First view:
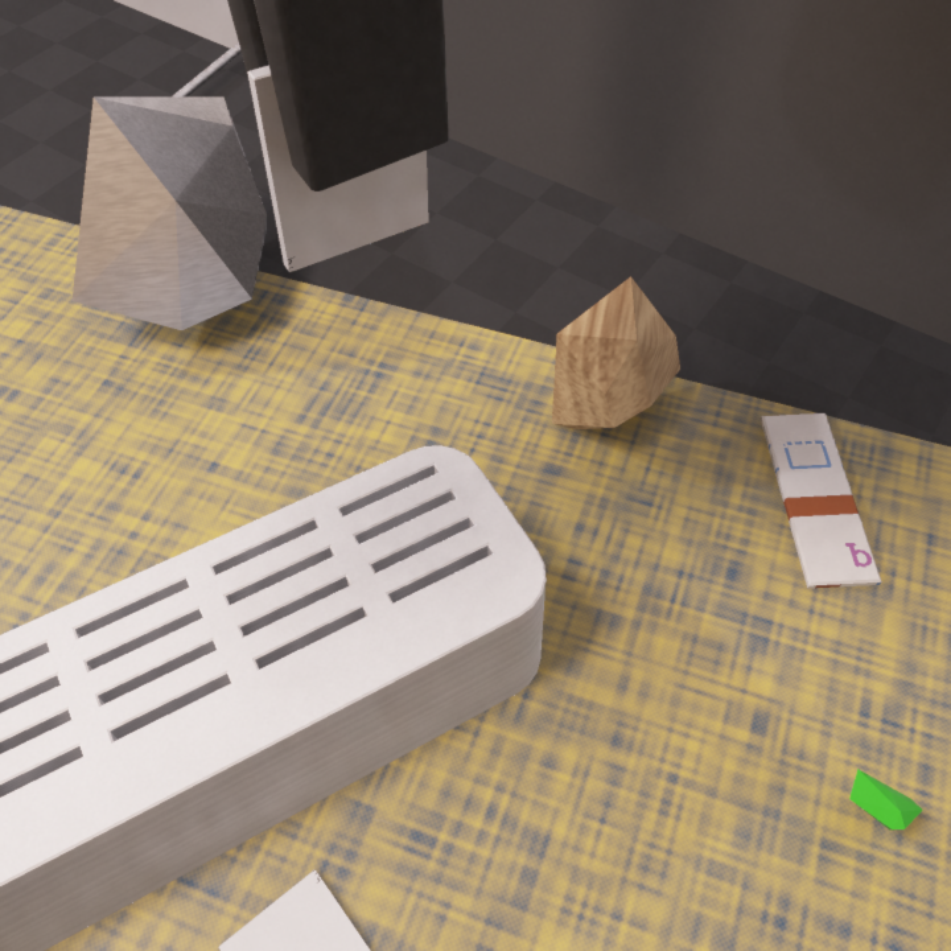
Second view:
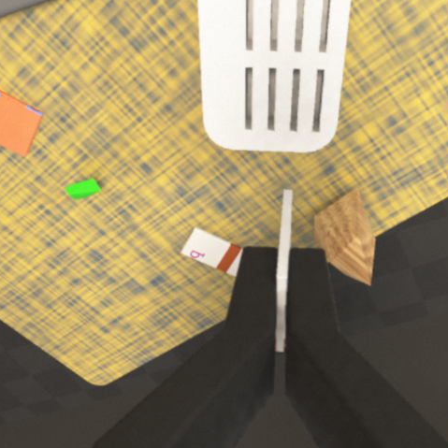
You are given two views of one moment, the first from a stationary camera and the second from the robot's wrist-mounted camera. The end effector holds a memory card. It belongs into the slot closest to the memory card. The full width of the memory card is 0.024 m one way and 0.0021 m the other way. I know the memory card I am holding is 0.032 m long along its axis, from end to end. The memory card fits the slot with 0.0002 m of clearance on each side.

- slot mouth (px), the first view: (405, 515)
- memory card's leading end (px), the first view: (357, 243)
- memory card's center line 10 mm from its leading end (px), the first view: (352, 190)
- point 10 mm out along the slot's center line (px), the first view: (402, 490)
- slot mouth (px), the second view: (294, 101)
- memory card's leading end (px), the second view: (286, 227)
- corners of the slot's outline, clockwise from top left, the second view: (293, 69), (300, 69), (296, 132), (289, 131)
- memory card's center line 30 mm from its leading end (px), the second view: (281, 310)
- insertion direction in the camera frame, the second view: [0.08, -0.63, 0.78]
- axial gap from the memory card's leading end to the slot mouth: 80 mm
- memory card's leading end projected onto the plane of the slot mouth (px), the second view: (291, 98)
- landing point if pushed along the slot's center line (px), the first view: (402, 522)
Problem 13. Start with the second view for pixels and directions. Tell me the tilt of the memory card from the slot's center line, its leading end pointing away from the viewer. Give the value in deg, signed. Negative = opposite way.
-2
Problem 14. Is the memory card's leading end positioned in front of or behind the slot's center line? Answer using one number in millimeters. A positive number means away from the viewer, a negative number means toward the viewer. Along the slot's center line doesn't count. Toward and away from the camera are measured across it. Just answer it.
-1
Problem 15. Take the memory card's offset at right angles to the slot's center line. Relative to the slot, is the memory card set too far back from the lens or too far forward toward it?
Too far forward toward the lens, 1 mm.
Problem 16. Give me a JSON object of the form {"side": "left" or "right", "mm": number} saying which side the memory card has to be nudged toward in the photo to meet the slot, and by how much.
{"side": "right", "mm": 1}
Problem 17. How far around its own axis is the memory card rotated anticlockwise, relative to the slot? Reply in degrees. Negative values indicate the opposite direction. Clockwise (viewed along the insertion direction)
1
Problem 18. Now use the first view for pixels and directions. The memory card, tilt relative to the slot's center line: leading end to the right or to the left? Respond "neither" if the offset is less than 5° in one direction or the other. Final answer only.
neither
